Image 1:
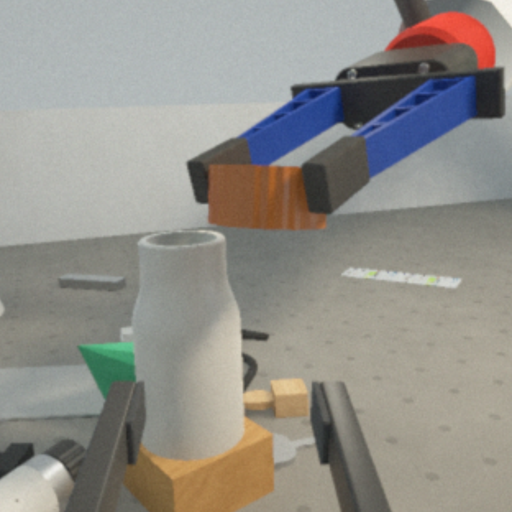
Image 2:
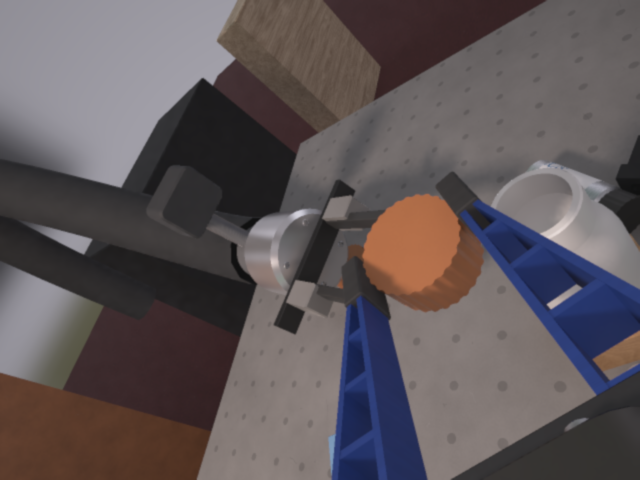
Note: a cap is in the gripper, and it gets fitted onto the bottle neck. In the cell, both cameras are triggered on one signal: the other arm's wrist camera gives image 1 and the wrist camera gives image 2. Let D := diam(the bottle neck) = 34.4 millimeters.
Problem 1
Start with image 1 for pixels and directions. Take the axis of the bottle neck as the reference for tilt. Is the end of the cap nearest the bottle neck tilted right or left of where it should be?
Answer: left

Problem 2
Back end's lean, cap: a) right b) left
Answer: a

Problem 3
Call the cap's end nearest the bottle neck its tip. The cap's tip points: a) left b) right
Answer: a

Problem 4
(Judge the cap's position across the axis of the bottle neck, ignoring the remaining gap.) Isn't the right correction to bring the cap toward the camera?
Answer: No

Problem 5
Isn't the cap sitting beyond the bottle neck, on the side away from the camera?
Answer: No

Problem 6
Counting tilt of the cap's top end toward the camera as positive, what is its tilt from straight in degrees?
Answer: -5.7°

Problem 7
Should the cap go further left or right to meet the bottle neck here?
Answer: left

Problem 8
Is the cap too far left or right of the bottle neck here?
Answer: right

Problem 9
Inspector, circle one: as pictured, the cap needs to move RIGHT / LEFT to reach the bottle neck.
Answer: Left
